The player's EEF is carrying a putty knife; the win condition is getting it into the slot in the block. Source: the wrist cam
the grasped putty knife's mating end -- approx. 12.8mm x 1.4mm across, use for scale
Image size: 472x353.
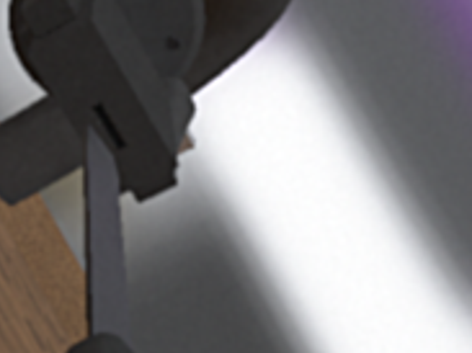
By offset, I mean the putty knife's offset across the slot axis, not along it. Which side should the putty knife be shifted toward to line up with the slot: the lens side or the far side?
the far side
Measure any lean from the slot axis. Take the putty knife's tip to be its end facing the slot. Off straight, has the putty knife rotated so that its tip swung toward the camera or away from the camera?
Toward the camera
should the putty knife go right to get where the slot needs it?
yes
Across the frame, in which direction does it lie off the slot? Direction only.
left
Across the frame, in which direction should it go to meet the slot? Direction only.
right
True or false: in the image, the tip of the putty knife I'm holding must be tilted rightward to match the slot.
True
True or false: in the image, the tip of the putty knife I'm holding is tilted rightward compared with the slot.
False
